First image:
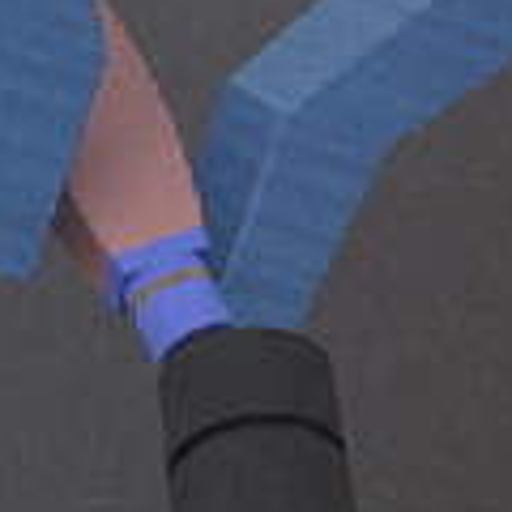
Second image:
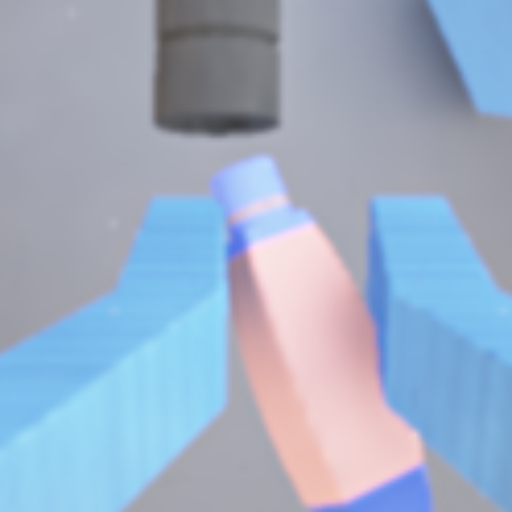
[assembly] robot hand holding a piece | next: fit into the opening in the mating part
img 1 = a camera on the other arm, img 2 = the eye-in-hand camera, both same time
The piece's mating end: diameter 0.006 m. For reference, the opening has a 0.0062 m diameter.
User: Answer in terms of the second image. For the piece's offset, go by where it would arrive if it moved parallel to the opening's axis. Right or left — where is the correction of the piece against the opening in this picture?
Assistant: Left

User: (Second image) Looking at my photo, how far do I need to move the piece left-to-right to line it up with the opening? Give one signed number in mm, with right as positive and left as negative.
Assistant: -2.0 mm

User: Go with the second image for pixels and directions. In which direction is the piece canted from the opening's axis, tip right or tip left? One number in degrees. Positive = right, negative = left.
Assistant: -22

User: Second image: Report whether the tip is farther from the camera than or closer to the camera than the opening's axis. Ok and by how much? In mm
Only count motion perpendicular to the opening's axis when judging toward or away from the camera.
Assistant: 2.3 mm farther

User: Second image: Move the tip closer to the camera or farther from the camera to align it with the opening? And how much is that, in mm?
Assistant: 2.3 mm closer
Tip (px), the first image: (197, 347)
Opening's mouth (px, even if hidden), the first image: (245, 380)
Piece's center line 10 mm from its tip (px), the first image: (138, 231)
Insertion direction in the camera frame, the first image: [0.11, 0.74, -0.67]
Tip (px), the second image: (239, 170)
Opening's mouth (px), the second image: (217, 124)
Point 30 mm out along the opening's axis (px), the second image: (215, 472)
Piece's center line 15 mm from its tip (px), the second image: (301, 325)
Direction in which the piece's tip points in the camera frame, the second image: [-0.37, -0.91, 0.20]
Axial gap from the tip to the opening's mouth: 3.8 mm
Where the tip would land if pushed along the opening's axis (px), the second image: (239, 129)
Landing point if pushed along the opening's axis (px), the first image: (202, 392)

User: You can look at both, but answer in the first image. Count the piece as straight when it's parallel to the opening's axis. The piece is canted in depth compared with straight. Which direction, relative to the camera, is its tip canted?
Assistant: Away from the camera

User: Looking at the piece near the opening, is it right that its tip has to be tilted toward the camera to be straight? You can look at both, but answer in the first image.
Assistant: Yes

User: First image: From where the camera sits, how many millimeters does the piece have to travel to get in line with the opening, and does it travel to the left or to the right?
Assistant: 3.0 mm, to the right

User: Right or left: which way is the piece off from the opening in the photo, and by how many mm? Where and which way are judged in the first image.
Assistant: Left, 3.0 mm
